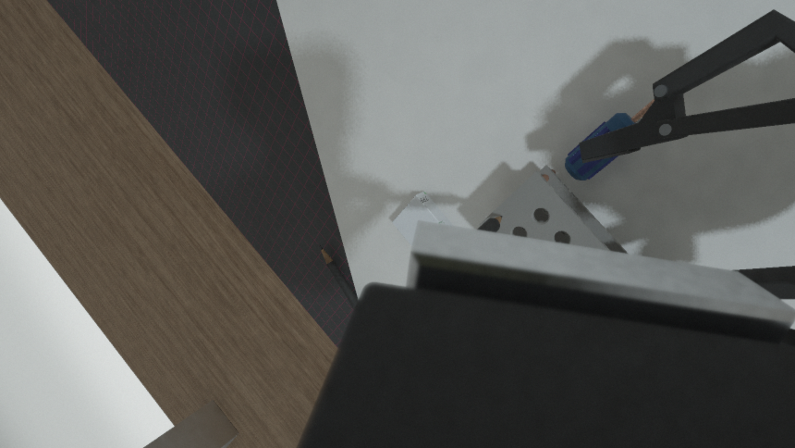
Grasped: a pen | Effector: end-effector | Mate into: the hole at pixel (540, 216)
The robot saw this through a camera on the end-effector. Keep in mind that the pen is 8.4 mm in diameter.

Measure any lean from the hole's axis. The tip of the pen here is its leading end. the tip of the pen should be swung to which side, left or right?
right
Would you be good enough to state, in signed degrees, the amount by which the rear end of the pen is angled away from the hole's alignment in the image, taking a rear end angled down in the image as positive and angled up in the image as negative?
-2°
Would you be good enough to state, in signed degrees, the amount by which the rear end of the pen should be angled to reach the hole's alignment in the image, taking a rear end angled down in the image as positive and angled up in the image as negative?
+2°
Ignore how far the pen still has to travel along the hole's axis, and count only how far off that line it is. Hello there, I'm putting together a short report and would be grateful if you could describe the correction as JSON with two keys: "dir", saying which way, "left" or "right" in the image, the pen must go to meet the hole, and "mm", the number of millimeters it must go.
{"dir": "right", "mm": 22.4}
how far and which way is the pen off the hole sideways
22.4 mm left
